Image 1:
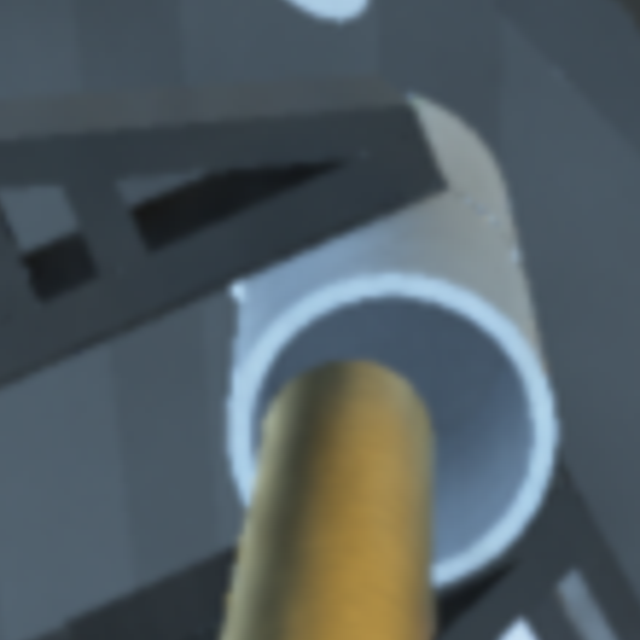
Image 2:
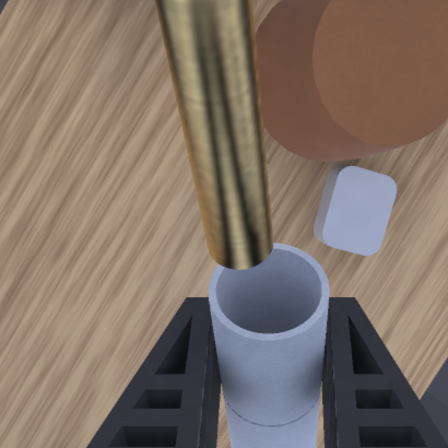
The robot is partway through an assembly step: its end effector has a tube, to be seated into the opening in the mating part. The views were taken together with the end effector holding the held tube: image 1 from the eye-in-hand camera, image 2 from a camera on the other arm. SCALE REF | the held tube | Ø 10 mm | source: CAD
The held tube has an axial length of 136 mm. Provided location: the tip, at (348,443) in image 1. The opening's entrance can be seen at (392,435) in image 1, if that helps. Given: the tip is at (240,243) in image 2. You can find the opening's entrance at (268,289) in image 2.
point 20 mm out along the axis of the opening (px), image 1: (398,525)
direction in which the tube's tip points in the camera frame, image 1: [0.01, -0.32, 0.95]
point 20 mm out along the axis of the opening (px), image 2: (266,206)
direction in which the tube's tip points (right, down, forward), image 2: [0.05, 0.54, 0.84]
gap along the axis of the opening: 14 mm
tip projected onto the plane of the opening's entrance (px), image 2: (245,296)
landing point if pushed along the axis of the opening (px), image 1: (346,386)
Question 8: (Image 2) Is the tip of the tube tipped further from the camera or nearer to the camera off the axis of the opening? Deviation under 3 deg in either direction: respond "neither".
neither
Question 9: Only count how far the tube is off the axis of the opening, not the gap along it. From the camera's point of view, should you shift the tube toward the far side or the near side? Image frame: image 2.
The far side
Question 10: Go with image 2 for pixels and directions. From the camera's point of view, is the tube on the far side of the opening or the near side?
The near side
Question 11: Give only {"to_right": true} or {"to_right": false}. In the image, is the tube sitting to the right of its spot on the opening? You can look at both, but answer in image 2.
{"to_right": false}
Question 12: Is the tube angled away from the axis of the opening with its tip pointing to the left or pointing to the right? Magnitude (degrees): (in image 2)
right, 3 deg
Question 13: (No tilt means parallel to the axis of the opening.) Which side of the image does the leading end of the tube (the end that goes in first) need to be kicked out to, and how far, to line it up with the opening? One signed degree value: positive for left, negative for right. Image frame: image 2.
3°
